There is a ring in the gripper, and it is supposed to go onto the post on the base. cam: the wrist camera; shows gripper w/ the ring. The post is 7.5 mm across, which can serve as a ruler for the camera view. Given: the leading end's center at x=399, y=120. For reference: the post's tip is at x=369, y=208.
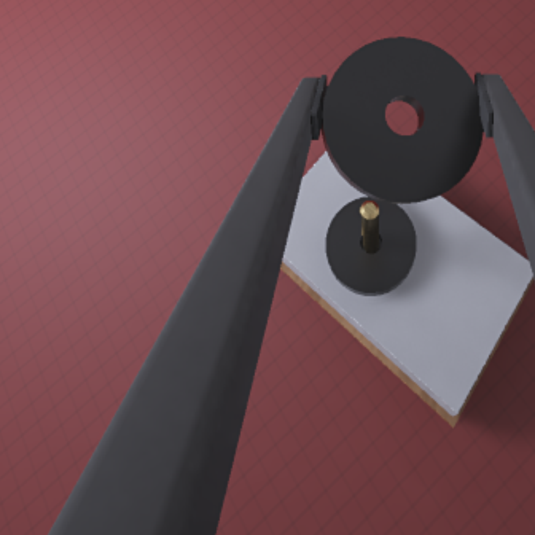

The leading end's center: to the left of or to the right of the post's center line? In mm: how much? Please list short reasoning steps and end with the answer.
Leading end at x=399, y=120, post at x=369, y=208
Gap along the axis ≈ 90.0 mm
Pushed straight on, it lands at x=393, y=222
Its miss has a component of 23.4 px to the right
Scale that way ≈ 2.5 px/mm
Offset = 23.4 / 2.5 = 9.4 mm
Answer: 9.4 mm right

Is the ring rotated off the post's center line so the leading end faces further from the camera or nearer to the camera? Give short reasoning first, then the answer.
Leading end at x=399, y=120
10 mm back along its center line: x=407, y=113
If it were straight, that would be at x=400, y=102
The difference has a component of 9.5 px nearer to the camera
At about 3.52 px/mm, that's 9.5 / 3.52 = 2.7 mm
Its tail end leans asin(2.7 / 10) = 16° that way, so its leading end points further from the camera
Answer: further

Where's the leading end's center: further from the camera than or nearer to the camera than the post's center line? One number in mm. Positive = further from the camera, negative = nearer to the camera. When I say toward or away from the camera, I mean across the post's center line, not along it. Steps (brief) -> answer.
Leading end at x=399, y=120, post at x=369, y=208
Gap along the axis ≈ 90.0 mm
Pushed straight on, it lands at x=393, y=222
Its miss has a component of 13.9 px nearer to the camera
Scale that way ≈ 2.57 px/mm
Offset = 13.9 / 2.57 = 5.4 mm
Answer: -5.4
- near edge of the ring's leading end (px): x=395, y=203
